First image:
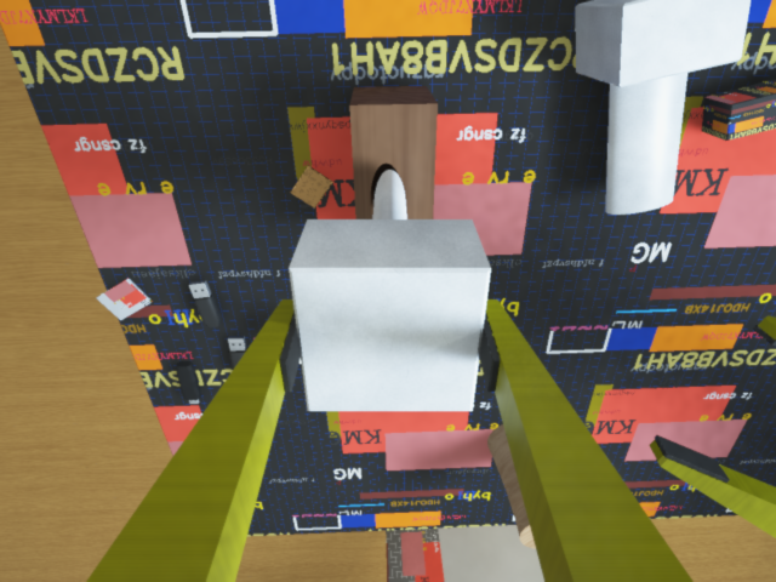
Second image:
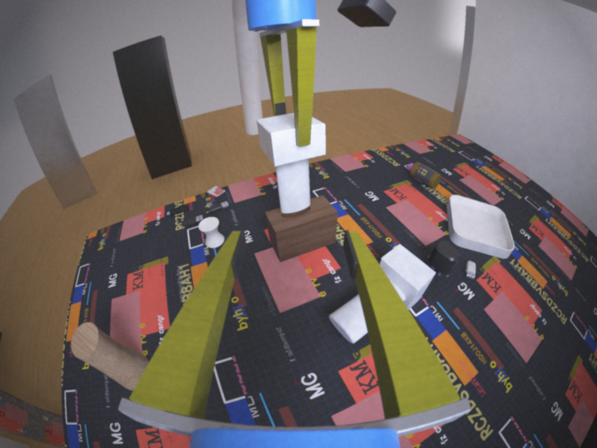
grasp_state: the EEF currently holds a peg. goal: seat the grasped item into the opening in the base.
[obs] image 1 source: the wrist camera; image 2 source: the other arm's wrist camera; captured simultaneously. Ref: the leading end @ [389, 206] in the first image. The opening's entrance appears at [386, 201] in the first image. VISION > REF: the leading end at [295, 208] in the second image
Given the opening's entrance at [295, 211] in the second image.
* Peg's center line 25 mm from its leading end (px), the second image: [294, 192]
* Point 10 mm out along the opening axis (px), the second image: [295, 205]
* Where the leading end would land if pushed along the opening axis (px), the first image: [389, 201]
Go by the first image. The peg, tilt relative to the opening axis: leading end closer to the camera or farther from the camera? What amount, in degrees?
0°
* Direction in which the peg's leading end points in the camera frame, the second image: [0.07, 0.76, 0.65]
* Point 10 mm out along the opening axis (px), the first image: [387, 208]
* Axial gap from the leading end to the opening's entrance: 7 mm
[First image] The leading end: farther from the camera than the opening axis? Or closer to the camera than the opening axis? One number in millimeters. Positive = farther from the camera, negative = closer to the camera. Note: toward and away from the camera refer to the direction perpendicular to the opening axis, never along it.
0
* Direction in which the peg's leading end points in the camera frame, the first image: [0.00, -0.52, 0.85]
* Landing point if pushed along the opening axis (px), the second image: [296, 212]
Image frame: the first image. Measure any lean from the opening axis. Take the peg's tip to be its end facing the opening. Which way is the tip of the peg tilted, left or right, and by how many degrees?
Right, 2 degrees
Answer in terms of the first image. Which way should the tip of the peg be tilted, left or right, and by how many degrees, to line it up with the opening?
Left, 2 degrees
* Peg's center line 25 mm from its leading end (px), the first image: [389, 225]
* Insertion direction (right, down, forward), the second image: [0.05, 0.74, 0.67]
